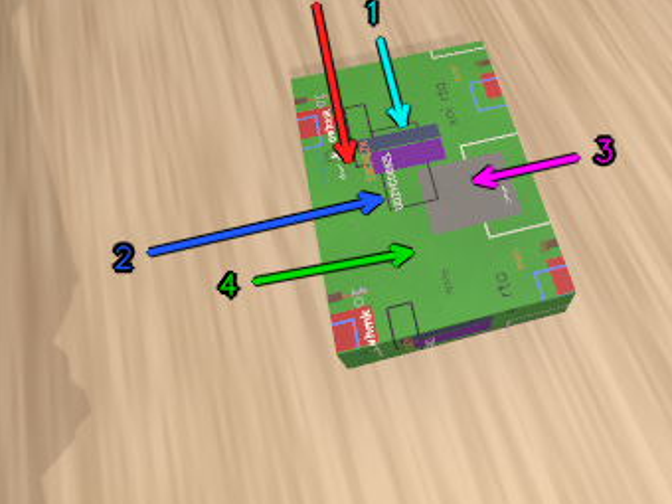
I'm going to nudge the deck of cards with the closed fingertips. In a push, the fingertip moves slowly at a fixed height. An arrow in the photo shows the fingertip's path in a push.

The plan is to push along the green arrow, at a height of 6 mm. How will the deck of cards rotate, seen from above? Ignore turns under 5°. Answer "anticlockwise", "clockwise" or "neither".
anticlockwise
